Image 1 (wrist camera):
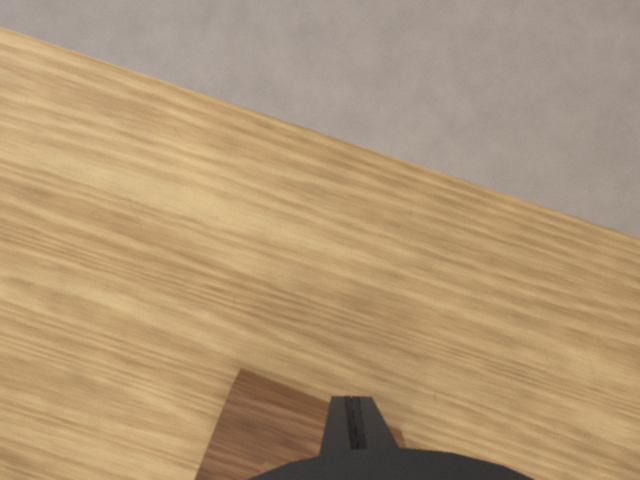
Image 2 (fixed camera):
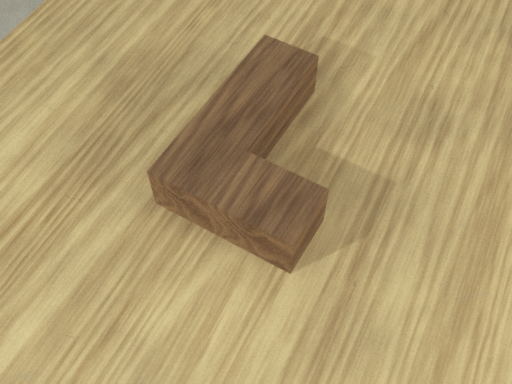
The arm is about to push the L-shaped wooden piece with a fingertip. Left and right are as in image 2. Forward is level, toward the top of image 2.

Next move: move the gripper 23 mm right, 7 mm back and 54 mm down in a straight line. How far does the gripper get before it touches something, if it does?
All the way
